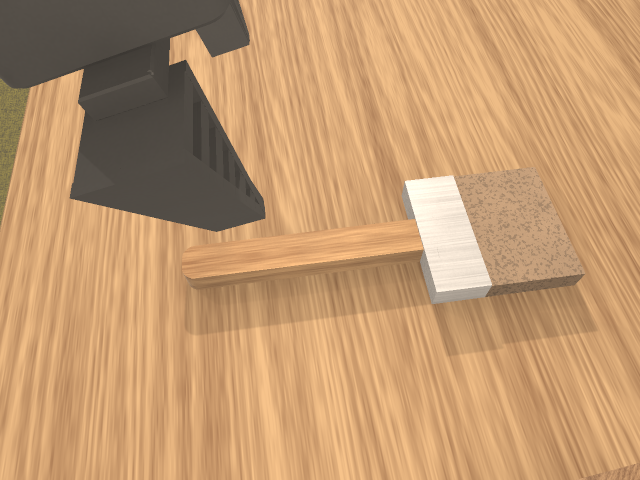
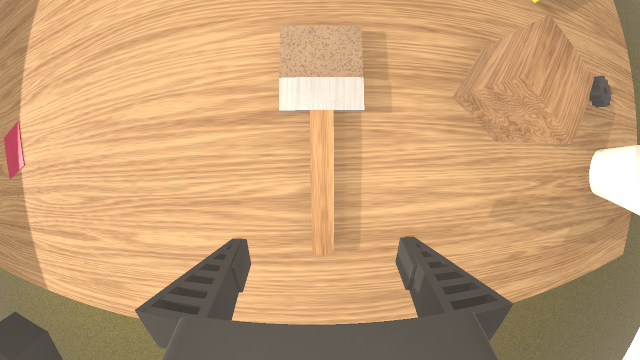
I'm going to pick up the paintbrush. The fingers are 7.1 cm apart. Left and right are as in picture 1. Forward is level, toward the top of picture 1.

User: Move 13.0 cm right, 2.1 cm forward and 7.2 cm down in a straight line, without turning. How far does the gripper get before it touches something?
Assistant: All the way
